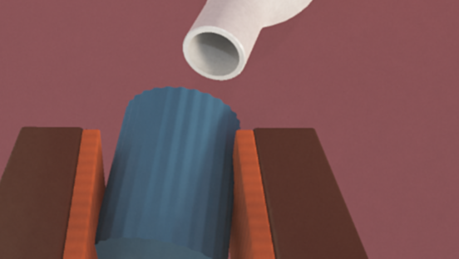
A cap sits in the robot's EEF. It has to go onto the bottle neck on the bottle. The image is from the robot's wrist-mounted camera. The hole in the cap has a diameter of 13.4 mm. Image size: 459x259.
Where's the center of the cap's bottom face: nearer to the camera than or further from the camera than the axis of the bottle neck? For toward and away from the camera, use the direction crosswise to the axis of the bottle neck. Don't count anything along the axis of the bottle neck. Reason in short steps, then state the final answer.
Leading end at (182, 121), bottle neck at (213, 54)
Gap along the axis ≈ 19.0 mm
Pushed straight on, it lands at (219, 50)
Its miss has a component of 6.6 px nearer to the camera
Scale that way ≈ 4.39 px/mm
Offset = 6.6 / 4.39 = 1.5 mm
Answer: Nearer
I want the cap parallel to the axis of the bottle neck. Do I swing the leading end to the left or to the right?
Right
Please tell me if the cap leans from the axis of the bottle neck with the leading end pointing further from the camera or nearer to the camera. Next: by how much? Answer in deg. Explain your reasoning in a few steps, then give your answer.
If it were straight, the cap would be seen about 48° from end-on
It's seen about 57° from end-on
Its rear end leans 57 - 48 = 9° further from the camera, so its leading end points nearer to the camera
Answer: 9° nearer
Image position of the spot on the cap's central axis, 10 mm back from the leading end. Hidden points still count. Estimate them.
(171, 181)
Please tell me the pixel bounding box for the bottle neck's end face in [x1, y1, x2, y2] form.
[182, 26, 245, 80]
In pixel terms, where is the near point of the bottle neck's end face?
(225, 31)
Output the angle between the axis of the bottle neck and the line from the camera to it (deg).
40
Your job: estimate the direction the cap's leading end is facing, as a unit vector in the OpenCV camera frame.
[0.17, -0.76, 0.62]
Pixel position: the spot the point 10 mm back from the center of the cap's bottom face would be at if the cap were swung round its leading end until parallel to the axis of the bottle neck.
(157, 169)
